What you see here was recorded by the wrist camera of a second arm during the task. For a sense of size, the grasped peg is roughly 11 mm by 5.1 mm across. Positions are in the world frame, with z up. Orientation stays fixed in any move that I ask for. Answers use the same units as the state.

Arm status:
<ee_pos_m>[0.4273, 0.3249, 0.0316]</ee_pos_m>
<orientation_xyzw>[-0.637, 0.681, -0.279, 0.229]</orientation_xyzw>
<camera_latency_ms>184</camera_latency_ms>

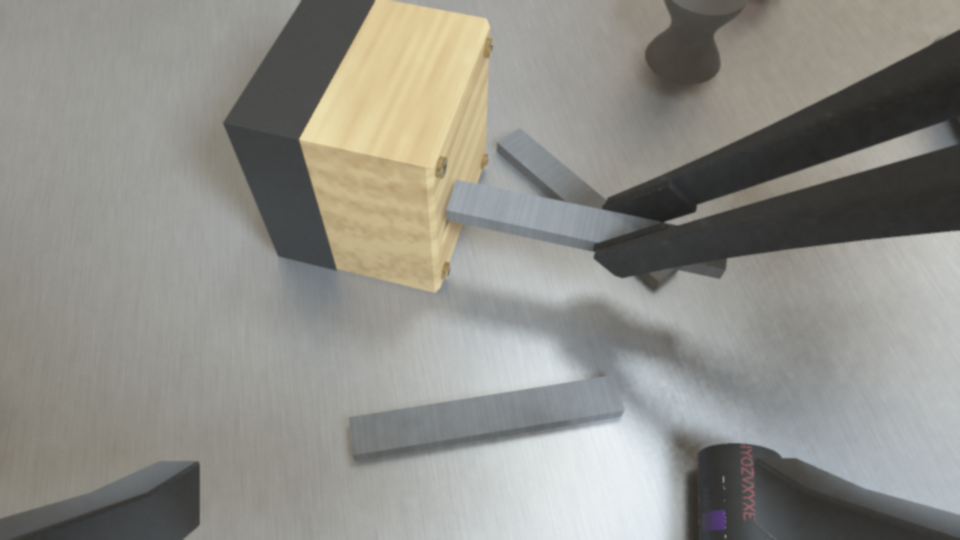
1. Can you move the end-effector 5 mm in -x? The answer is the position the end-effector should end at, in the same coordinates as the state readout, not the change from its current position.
[0.4223, 0.3249, 0.0316]
